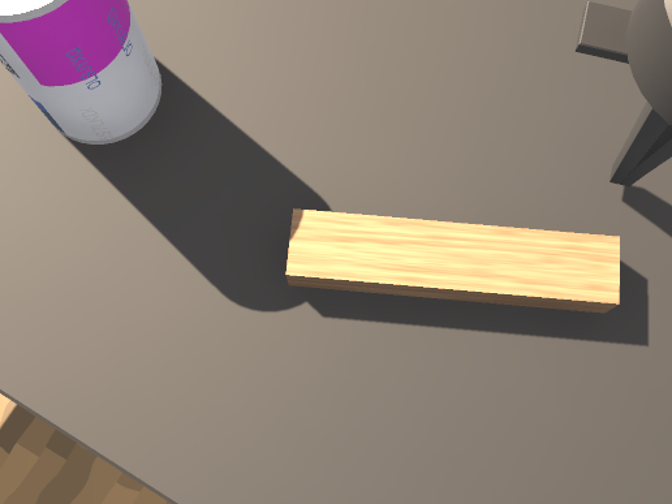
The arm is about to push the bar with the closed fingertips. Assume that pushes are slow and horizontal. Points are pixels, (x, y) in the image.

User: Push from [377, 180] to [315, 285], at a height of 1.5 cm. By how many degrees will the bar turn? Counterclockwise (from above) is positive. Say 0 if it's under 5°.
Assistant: 24
